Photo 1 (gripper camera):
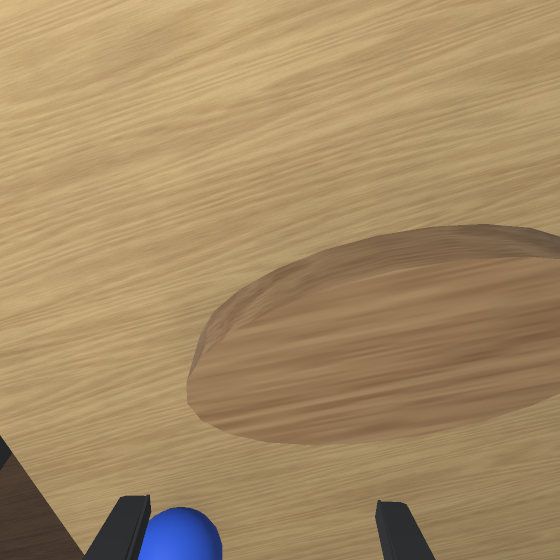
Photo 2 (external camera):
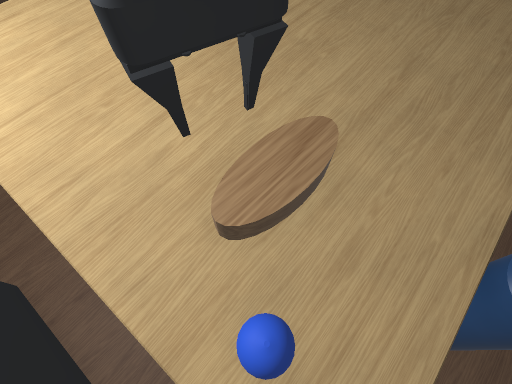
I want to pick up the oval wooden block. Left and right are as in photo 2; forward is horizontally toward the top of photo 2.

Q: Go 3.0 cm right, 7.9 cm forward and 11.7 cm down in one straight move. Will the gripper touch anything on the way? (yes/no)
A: no
